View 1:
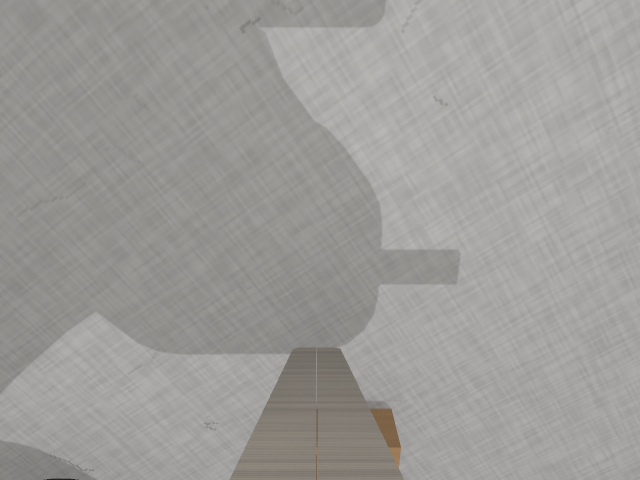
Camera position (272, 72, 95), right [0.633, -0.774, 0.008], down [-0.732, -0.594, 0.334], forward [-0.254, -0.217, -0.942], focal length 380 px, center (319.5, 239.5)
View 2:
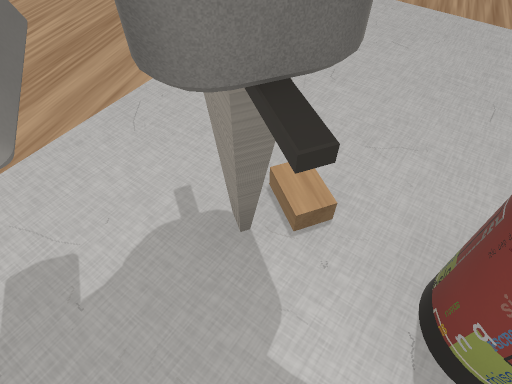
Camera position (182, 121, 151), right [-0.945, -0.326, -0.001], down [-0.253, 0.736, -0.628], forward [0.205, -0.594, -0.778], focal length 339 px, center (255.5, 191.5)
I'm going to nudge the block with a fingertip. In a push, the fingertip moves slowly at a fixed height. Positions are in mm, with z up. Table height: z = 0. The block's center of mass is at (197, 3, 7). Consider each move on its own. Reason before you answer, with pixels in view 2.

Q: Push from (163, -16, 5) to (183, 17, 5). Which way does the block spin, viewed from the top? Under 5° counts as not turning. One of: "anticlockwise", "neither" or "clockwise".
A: Center of mass: (300, 192)
Path: (367, 184) to (321, 222)
Looking along the push, its line passes 20 mm left of the center of mass.
Pushing on the left turns it clockwise.
Answer: clockwise

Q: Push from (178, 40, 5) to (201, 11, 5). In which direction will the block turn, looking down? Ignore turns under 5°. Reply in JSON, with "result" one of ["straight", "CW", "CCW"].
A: Center of mass: (300, 192)
Path: (321, 262) to (289, 203)
Looking along the push, its line passes 8 mm left of the center of mass.
Pushing on the left turns it clockwise.
Answer: {"result": "CW"}
